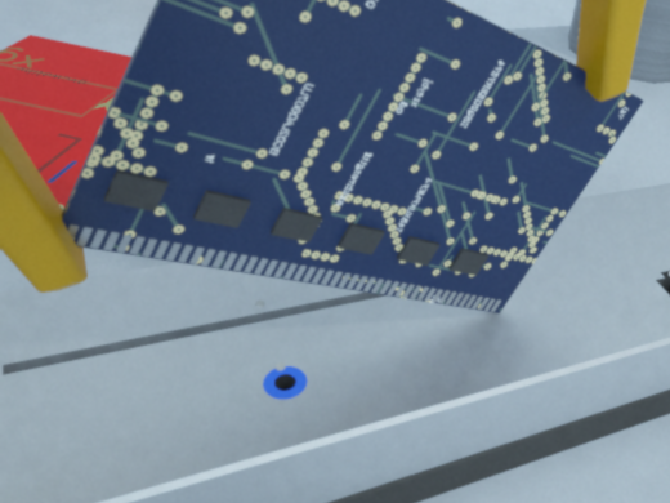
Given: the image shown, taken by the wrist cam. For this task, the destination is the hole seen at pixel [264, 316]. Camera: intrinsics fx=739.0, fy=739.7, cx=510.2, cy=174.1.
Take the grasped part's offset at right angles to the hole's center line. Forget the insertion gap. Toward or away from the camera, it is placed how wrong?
Too much toward the camera
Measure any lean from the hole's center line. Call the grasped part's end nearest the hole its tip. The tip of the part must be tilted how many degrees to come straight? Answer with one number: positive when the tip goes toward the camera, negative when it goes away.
-8°
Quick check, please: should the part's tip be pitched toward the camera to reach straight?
No
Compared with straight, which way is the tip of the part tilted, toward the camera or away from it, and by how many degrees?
Toward the camera, 8°
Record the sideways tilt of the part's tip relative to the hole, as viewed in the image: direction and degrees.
Left, 24°
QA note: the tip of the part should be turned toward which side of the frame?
Right
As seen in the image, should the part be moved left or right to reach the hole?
Left
